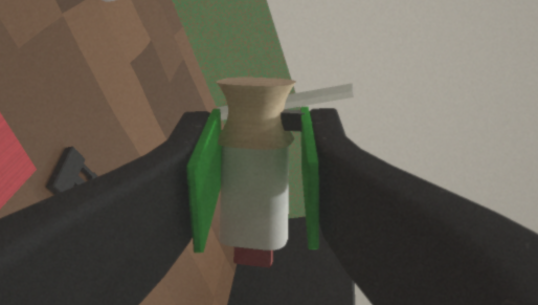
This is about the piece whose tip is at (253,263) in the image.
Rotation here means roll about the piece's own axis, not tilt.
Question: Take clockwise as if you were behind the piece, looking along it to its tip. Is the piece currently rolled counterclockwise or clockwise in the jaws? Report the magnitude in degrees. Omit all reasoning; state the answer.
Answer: Clockwise, 11.0 degrees

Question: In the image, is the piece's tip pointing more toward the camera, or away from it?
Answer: Away
